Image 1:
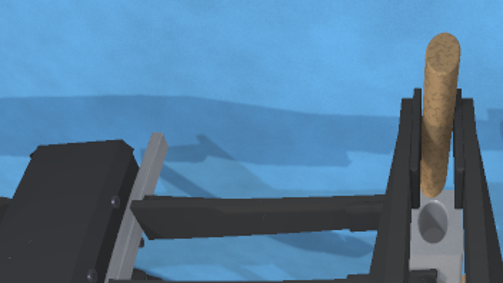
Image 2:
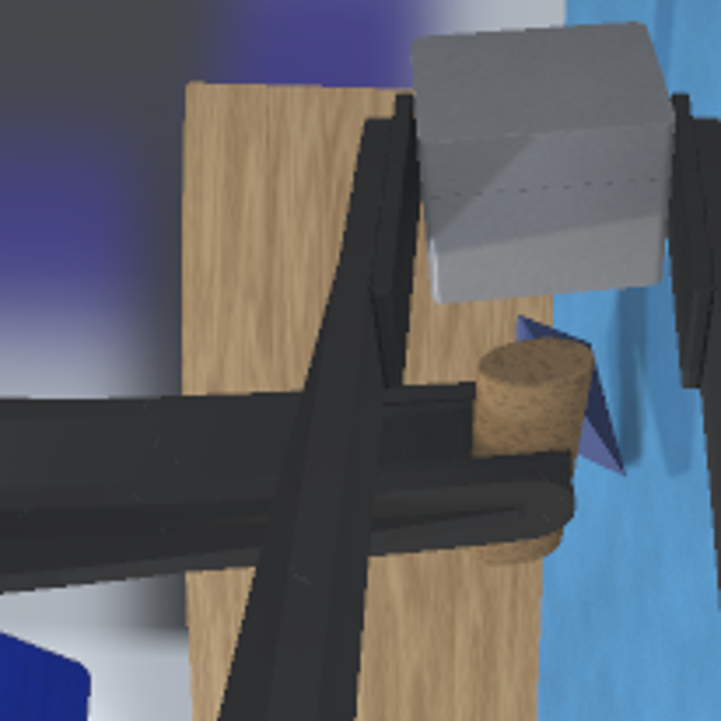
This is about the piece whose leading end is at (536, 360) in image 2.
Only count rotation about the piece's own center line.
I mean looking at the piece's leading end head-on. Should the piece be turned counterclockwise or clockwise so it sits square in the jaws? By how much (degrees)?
7° clockwise
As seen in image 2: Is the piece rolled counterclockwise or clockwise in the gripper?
counterclockwise
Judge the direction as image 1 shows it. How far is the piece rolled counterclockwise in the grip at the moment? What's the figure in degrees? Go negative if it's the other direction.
-7
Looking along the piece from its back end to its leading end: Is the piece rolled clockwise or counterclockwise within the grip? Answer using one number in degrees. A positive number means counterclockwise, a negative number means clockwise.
-7
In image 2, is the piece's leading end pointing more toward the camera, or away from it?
toward
